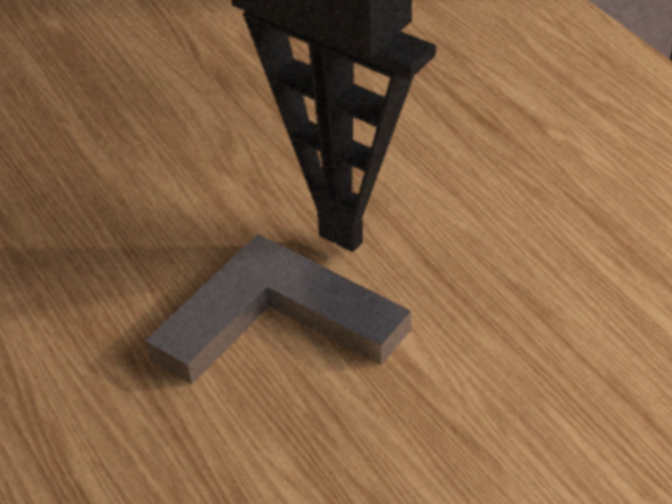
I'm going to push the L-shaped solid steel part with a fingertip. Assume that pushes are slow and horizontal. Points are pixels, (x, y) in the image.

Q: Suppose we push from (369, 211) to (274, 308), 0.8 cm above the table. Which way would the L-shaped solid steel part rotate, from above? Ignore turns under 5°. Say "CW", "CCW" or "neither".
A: neither
